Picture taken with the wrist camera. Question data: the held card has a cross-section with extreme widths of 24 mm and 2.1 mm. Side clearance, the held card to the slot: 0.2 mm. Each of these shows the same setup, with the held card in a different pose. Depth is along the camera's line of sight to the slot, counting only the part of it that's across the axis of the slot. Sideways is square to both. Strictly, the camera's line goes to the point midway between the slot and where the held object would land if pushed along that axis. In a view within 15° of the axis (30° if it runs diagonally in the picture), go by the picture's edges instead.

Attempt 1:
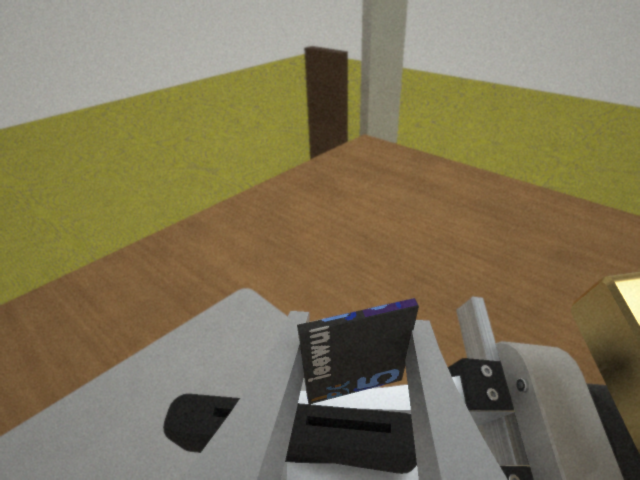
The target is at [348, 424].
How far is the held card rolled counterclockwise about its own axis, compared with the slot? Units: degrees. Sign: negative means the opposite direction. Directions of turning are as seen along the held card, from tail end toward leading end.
20
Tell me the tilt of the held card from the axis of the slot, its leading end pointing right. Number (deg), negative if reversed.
-1
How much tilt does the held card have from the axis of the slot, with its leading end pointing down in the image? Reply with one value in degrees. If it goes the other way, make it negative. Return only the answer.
7
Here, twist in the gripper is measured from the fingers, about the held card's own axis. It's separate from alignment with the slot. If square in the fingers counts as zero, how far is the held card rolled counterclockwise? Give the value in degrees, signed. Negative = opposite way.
20
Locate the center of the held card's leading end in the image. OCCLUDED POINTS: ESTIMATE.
[354, 388]
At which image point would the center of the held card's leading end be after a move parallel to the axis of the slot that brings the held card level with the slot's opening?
[354, 414]

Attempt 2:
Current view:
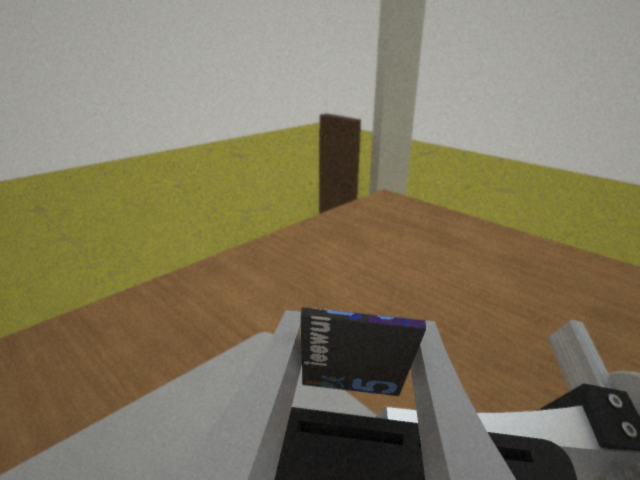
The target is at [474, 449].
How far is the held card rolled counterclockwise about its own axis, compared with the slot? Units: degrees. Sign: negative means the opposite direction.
2
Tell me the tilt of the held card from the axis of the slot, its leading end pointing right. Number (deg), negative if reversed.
-4
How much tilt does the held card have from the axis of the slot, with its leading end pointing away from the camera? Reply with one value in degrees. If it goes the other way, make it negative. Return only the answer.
3
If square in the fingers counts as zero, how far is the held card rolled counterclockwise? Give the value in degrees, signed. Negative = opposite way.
0
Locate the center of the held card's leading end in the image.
[350, 386]
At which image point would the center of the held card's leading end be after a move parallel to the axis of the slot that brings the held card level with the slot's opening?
[350, 388]

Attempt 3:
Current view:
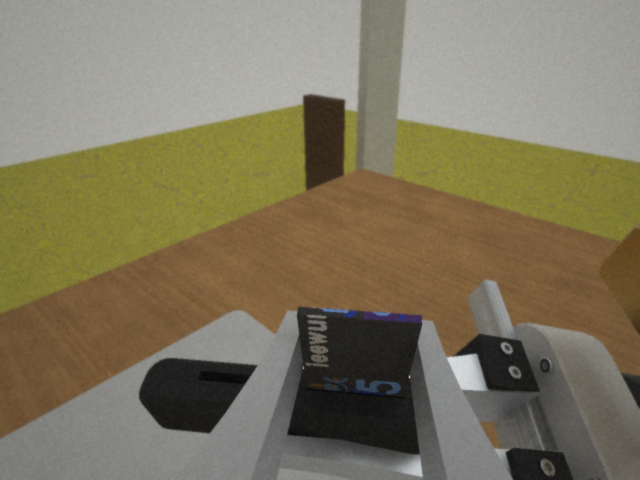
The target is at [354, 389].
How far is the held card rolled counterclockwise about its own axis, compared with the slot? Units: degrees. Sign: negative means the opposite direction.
0
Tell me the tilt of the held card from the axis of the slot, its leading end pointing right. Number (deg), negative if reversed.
0
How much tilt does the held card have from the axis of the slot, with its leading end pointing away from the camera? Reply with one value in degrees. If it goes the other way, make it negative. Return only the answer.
0
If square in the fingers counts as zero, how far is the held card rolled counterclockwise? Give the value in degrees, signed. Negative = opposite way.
0
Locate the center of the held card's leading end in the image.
[354, 388]
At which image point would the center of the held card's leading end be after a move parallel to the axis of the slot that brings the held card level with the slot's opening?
[354, 389]

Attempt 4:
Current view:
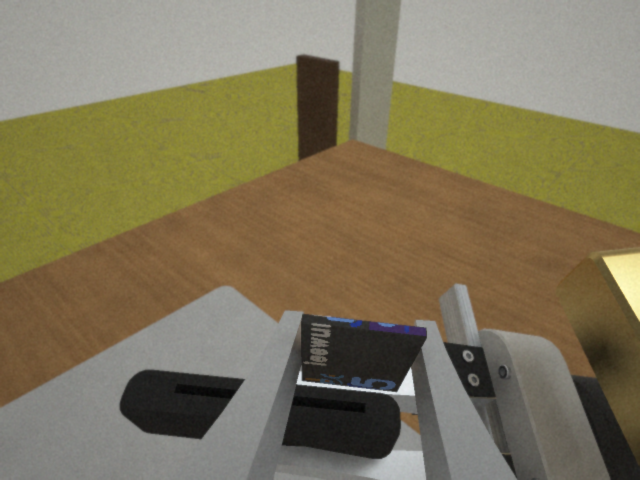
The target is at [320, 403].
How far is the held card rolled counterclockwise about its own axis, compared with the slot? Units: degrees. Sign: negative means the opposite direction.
0
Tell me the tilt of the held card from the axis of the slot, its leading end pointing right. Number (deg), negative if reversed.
-3
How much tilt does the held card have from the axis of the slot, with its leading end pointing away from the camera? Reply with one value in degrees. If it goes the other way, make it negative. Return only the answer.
1
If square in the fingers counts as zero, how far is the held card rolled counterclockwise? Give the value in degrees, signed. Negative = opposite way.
0
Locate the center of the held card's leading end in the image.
[349, 382]
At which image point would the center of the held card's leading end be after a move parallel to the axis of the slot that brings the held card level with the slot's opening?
[347, 396]

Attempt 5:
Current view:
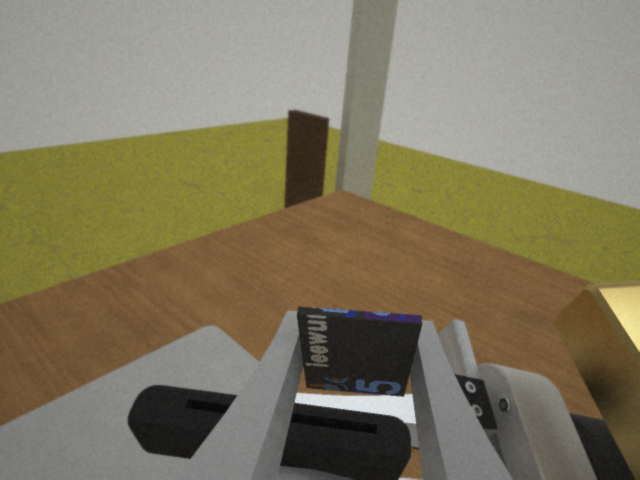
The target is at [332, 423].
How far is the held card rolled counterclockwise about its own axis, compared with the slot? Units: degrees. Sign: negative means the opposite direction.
0
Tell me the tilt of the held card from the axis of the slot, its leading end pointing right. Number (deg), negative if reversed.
5
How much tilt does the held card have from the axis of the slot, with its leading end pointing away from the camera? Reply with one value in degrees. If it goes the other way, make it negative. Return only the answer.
3
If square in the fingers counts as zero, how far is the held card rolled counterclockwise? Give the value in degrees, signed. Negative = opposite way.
0
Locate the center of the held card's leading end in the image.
[354, 388]
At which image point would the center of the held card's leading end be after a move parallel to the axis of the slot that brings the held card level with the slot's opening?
[348, 416]

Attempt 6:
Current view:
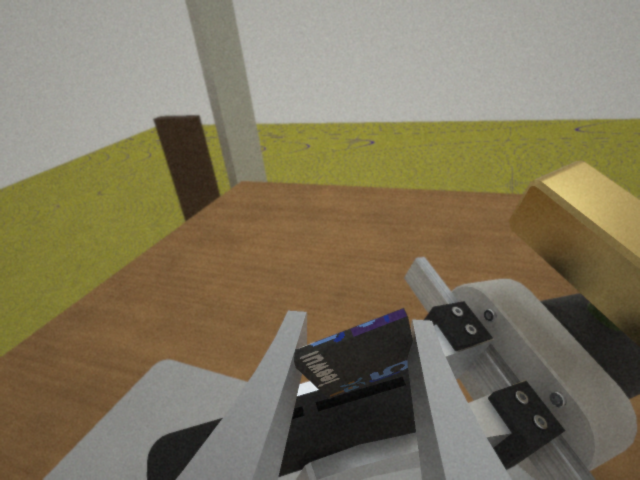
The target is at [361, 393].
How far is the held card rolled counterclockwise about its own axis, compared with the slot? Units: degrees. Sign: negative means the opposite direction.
-1
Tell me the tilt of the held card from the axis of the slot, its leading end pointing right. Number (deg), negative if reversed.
10
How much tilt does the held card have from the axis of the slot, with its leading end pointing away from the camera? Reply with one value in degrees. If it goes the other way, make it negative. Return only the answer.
13
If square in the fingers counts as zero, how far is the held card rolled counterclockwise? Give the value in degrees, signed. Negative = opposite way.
22
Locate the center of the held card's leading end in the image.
[371, 378]
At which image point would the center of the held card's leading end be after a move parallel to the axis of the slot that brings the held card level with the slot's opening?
[370, 390]

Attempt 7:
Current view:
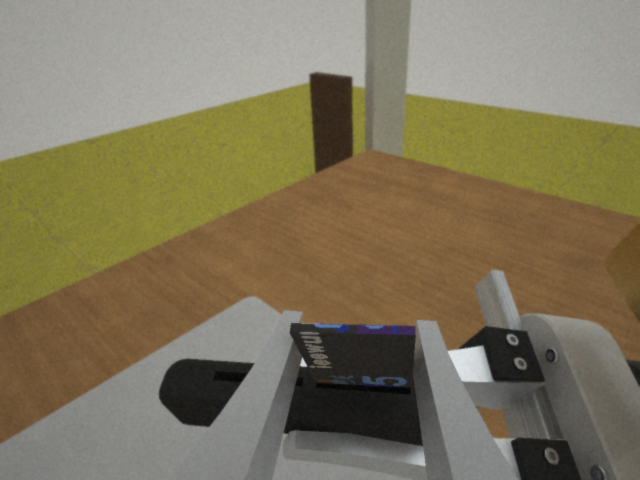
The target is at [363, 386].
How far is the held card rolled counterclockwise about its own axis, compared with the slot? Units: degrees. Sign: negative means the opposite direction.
0
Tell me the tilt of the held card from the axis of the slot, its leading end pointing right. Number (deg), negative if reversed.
4
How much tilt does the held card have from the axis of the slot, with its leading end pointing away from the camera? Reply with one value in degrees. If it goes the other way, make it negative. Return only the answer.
6
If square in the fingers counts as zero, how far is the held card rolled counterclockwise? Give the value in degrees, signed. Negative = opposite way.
0
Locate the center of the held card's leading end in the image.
[363, 381]
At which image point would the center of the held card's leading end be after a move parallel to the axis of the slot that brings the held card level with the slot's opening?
[362, 386]

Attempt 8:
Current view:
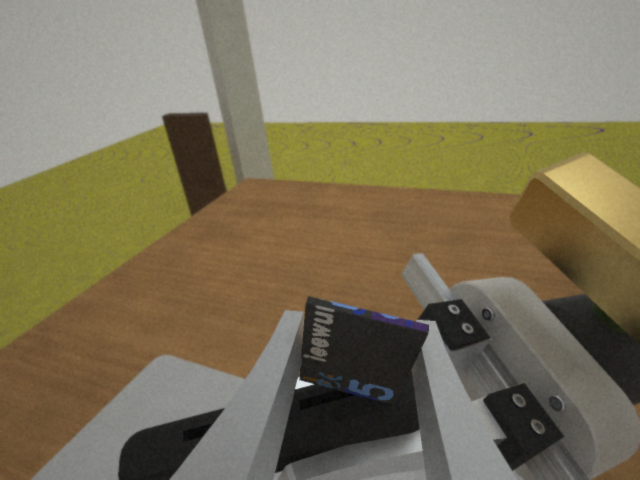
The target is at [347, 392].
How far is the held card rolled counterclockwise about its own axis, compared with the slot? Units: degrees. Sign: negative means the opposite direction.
-28
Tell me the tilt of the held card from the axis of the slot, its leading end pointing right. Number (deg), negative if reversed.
-6
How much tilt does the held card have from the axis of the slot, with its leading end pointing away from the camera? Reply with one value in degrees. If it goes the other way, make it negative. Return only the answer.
-1
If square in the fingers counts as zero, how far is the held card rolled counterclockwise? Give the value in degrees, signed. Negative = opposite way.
-7
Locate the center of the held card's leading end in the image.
[347, 388]
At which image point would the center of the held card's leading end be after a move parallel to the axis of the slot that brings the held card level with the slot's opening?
[346, 392]
